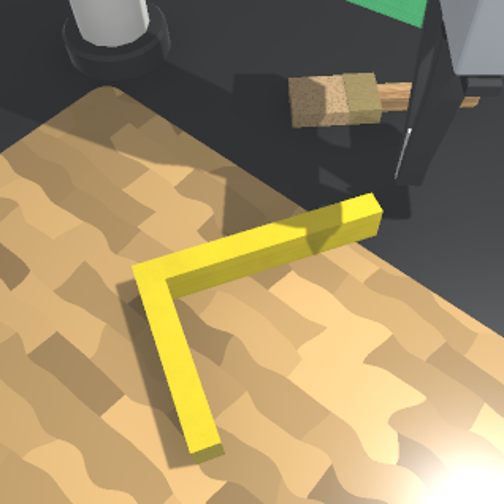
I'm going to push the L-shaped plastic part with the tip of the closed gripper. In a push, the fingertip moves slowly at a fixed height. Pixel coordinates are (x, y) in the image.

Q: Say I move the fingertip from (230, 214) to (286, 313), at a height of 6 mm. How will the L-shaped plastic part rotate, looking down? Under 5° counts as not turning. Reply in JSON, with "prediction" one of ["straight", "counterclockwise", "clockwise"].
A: {"prediction": "clockwise"}
